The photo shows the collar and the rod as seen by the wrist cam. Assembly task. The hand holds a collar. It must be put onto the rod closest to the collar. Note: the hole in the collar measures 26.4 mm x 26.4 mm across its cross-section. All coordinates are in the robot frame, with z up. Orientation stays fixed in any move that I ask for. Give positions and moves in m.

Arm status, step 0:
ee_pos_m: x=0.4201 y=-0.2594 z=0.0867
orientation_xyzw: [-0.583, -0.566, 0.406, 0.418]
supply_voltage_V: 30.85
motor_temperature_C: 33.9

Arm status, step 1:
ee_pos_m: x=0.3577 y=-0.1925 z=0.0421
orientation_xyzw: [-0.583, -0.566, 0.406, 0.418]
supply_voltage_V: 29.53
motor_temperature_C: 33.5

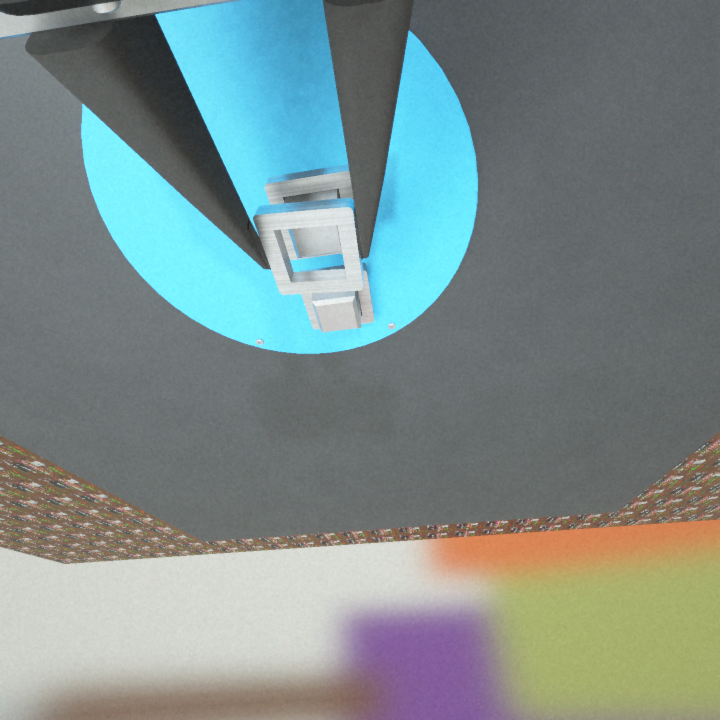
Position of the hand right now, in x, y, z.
x=0.3577 y=-0.1925 z=0.0421
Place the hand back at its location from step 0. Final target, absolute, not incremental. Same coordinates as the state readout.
x=0.4201 y=-0.2594 z=0.0867
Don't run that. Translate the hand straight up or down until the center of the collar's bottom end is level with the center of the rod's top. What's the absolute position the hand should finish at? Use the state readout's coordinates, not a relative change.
x=0.3577 y=-0.1925 z=0.0325
